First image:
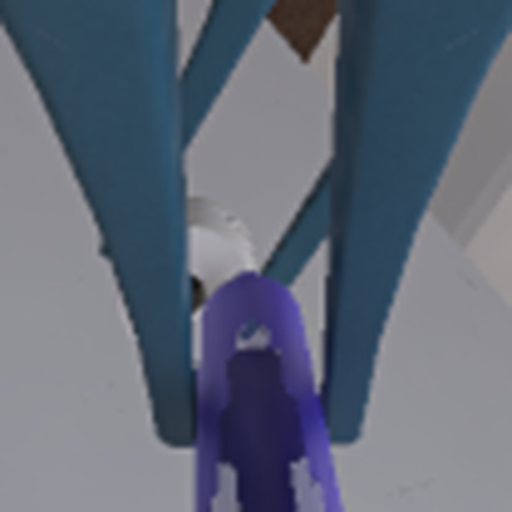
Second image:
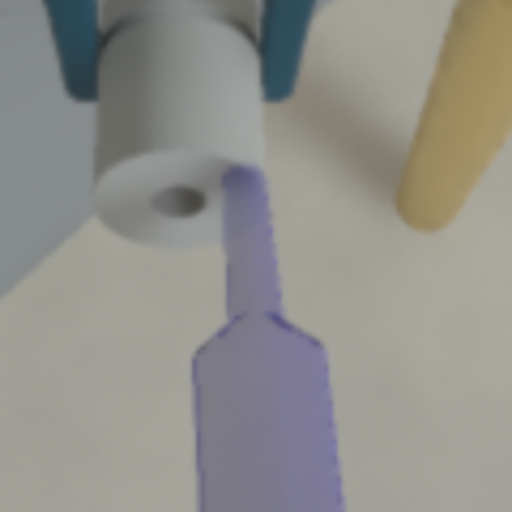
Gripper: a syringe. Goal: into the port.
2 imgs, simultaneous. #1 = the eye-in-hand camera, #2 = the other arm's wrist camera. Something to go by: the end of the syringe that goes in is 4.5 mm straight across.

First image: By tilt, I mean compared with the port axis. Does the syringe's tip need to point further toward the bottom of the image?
Yes
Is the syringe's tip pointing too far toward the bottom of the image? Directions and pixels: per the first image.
No
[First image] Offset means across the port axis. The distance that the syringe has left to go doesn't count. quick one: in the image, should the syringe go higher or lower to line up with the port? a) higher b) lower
b
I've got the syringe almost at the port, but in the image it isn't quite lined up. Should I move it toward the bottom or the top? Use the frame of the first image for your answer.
bottom
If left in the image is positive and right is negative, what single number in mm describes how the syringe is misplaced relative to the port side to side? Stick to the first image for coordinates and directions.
-7.1 mm
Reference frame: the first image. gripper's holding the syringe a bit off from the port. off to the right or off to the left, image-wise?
to the right
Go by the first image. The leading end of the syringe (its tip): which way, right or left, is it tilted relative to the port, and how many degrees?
Left, 2°
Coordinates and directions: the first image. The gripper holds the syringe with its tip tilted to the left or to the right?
The tip is tilted to the left.
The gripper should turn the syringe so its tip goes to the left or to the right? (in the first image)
So the tip goes to the right.
